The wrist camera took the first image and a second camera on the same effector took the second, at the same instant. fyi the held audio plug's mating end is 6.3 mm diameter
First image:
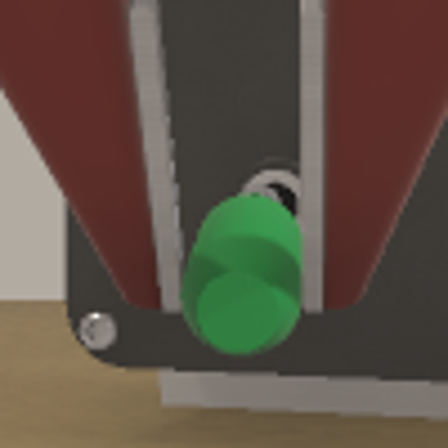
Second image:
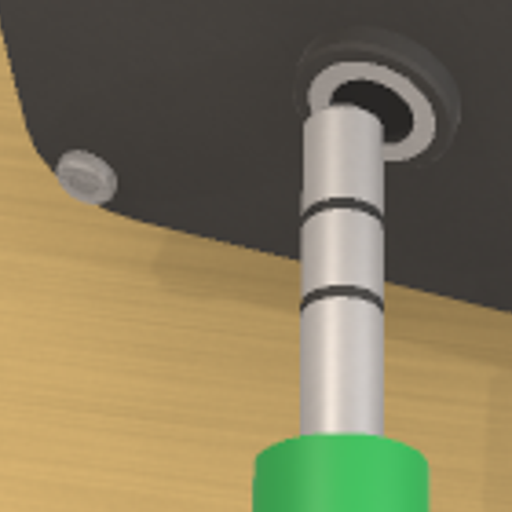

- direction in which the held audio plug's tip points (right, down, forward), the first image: [0.00, -0.26, 0.96]
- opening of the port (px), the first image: [274, 207]
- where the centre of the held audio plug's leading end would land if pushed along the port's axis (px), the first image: [262, 205]
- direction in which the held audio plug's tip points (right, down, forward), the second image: [0.00, -0.95, 0.30]
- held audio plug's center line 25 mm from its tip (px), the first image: [251, 239]
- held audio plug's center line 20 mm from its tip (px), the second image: [342, 346]
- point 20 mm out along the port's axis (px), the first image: [227, 210]
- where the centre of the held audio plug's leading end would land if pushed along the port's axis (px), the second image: [349, 105]
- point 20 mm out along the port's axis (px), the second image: [297, 306]
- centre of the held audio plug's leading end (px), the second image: [343, 120]
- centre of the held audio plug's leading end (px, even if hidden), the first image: [258, 205]
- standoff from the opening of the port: 1.7 mm

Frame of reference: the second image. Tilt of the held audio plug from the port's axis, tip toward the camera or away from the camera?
toward

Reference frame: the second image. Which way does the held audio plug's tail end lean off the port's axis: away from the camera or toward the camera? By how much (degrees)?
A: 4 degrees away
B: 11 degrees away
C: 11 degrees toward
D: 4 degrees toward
A
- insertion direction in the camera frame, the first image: [0.28, -0.11, 0.95]

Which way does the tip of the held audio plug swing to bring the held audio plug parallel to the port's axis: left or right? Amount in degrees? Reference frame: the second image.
18 degrees right
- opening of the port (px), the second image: [371, 112]

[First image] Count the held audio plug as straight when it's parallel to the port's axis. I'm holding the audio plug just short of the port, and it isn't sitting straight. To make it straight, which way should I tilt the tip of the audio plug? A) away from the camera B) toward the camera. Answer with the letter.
B

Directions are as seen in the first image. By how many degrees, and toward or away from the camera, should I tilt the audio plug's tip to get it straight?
16 degrees, toward the camera.

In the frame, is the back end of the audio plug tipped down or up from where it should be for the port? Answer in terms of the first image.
down
